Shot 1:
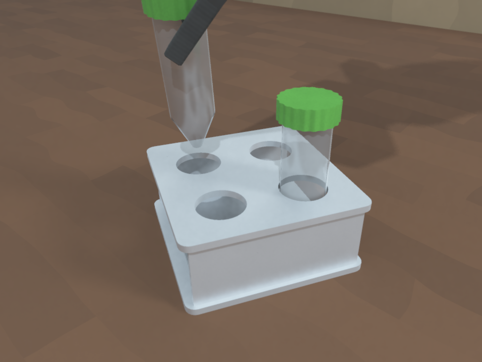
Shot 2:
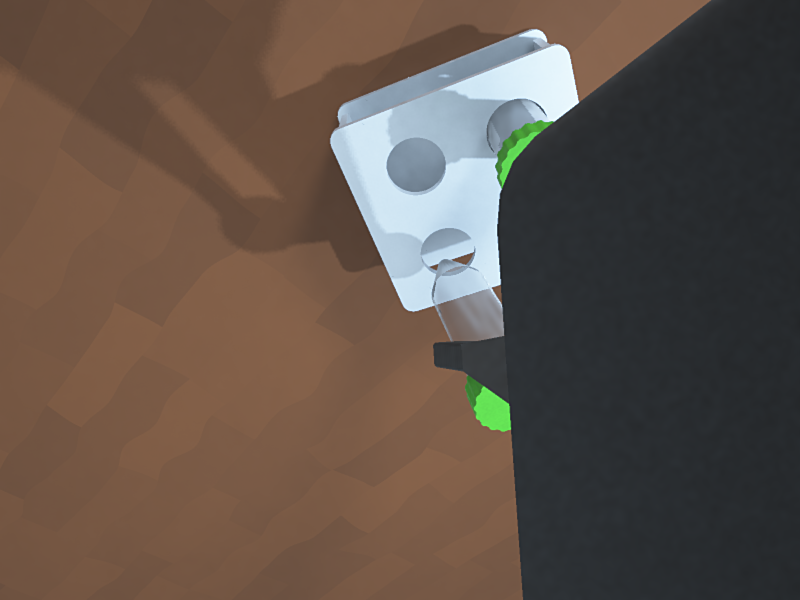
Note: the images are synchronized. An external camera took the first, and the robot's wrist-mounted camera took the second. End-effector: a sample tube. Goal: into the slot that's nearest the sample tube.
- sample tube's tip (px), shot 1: (197, 144)
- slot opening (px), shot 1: (198, 162)
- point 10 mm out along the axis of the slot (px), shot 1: (197, 144)
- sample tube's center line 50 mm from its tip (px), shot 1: (183, 47)
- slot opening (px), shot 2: (448, 252)
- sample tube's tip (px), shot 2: (444, 264)
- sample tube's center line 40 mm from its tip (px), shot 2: (477, 325)
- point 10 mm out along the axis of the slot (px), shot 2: (450, 264)
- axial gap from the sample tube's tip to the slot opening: 9.1 mm
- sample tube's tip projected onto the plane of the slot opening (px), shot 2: (443, 253)
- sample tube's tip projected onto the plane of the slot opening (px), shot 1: (198, 161)
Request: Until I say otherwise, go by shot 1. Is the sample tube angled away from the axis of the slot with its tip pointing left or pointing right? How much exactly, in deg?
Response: right, 3°
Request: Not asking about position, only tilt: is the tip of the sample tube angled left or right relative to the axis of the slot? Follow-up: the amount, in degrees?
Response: right, 3°
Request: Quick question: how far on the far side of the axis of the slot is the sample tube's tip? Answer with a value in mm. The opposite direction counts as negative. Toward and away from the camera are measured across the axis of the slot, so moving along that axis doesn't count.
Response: +2.0
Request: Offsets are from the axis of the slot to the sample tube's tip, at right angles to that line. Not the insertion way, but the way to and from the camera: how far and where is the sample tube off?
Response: 2.0 mm too far from the camera
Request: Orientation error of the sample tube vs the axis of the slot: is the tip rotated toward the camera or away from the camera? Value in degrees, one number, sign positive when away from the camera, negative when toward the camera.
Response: +11
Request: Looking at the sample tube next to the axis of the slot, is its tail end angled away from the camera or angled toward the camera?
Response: toward
